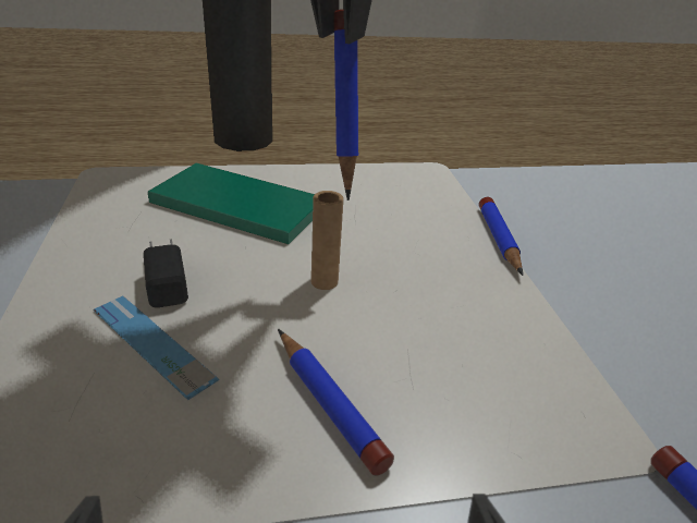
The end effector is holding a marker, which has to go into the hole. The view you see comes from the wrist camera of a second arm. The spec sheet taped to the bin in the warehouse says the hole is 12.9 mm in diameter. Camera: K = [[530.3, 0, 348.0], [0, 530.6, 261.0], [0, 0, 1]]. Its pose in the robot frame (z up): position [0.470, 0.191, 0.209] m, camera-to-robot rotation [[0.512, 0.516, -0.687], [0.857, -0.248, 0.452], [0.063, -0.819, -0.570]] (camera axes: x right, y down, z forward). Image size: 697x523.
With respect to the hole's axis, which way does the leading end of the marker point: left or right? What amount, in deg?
right, 4.4°
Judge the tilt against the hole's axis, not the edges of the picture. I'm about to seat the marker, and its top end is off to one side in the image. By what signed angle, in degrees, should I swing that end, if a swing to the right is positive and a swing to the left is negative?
4.4°
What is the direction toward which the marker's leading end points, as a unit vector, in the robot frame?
[0.34, -0.12, -0.93]
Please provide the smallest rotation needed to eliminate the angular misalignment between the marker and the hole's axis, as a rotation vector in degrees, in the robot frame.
[7, 20, 0]
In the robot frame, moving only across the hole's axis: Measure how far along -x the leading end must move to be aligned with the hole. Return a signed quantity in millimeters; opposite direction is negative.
11.3
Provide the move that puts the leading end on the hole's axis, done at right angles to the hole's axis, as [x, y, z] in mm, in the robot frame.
[-11.3, -6.6, 0.0]
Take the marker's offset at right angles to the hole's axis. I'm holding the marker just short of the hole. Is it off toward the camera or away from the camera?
It's off toward the camera.
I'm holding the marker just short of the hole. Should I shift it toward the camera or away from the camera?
I should shift it away from the camera.
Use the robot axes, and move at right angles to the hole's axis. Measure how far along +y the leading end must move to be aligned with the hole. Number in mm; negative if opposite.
-6.6
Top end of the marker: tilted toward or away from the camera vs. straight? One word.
away
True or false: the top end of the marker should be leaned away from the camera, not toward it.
False
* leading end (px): (348, 200)
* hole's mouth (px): (328, 197)
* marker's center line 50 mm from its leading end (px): (346, 109)
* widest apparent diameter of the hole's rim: 22 px
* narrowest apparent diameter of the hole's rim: 10 px
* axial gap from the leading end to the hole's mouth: 2.1 mm
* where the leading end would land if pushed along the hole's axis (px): (347, 203)
